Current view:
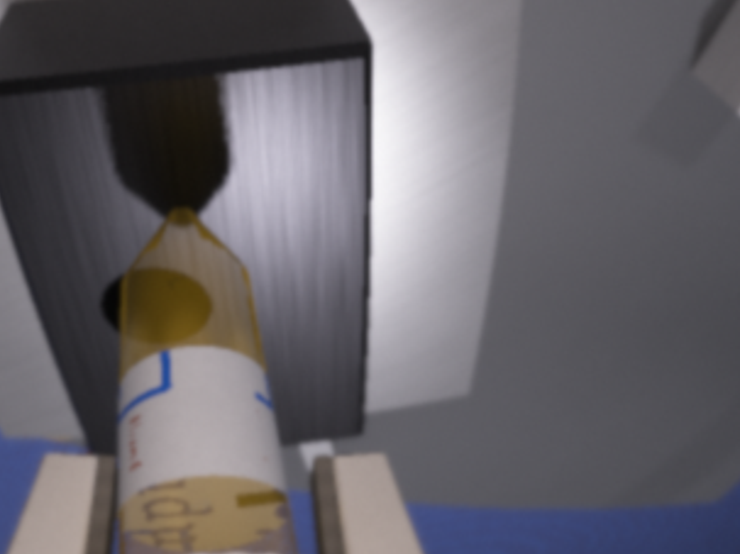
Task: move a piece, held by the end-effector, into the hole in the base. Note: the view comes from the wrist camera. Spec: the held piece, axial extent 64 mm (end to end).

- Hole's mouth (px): (156, 307)
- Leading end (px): (181, 219)
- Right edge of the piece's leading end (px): (195, 219)
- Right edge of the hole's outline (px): (212, 309)
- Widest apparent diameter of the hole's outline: 112 px
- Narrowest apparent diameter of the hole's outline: 76 px
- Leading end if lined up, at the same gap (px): (156, 308)
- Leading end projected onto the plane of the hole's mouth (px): (181, 217)

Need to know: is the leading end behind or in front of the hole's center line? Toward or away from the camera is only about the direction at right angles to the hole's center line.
In front

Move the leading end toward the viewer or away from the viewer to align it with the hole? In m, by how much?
0.0186 m away

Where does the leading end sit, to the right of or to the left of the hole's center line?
Right

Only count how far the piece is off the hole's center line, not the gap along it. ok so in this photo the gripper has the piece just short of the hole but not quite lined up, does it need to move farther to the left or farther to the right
farther to the left
